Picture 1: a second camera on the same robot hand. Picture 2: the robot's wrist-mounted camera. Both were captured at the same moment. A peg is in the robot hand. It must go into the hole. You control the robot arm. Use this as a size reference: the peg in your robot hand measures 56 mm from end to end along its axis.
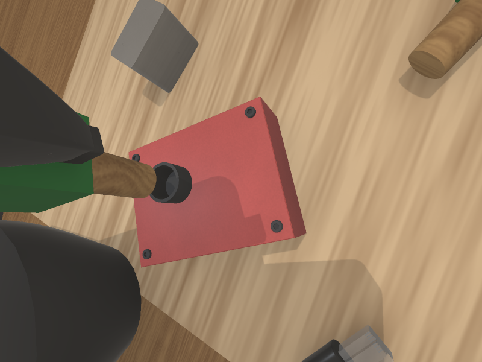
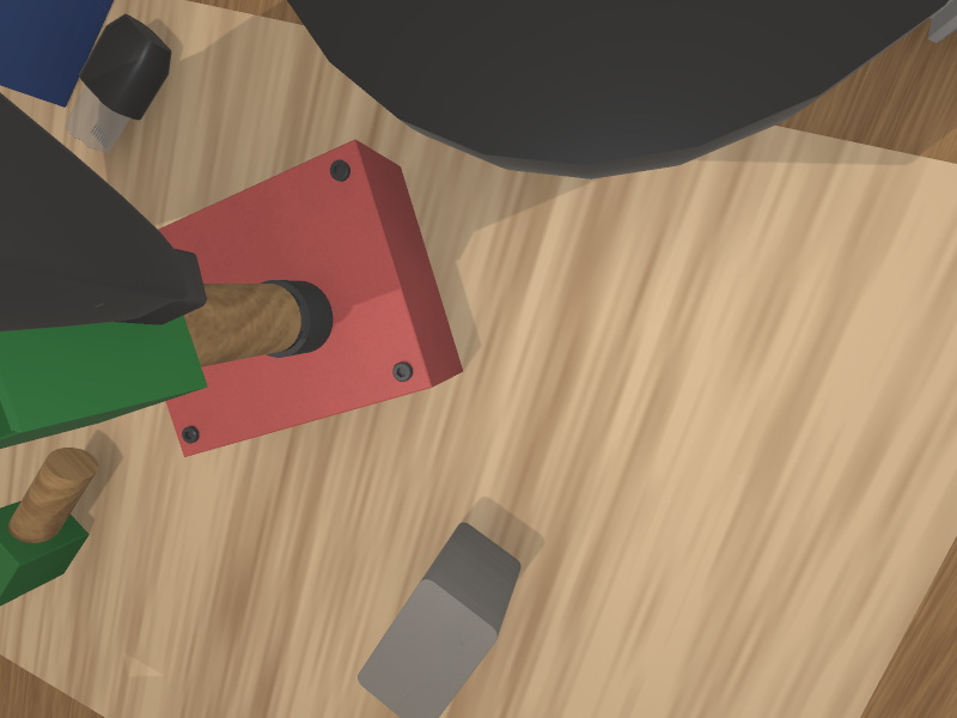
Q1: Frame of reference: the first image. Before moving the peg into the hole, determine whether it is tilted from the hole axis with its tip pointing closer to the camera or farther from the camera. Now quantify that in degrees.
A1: farther, 2°
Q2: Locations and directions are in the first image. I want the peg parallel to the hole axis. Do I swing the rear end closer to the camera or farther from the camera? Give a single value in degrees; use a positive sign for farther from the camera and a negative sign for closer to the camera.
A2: 2
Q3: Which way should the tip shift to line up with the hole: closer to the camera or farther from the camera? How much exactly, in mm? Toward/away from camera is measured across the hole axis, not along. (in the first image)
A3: closer, 4.2 mm
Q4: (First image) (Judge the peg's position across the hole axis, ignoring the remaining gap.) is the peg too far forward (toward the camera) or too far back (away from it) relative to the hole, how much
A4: too far back, 4.2 mm
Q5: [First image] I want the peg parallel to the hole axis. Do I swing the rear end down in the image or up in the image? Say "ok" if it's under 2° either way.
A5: ok
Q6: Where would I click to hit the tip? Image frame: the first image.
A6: (142, 181)
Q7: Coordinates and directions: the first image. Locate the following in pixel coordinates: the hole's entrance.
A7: (162, 182)
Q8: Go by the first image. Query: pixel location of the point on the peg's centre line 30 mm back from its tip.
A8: (70, 167)
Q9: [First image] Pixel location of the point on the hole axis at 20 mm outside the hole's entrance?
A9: (124, 175)
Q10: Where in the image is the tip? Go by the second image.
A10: (271, 318)
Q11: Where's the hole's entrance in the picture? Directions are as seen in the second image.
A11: (275, 319)
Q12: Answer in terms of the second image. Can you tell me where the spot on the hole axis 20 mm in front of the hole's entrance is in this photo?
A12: (207, 323)
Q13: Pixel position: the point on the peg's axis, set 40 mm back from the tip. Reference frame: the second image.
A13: (71, 337)
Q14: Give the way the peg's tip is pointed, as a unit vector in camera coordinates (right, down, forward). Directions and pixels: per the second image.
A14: [0.29, -0.14, 0.95]
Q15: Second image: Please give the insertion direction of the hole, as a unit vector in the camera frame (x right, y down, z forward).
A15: [0.26, -0.12, 0.96]
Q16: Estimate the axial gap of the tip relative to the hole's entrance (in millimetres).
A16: 7.1 mm
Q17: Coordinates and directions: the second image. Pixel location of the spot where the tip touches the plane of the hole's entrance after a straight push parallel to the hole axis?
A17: (292, 316)
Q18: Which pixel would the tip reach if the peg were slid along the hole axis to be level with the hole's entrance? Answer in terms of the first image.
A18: (154, 183)
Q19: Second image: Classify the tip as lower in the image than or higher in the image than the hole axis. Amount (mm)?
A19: higher, 0.3 mm
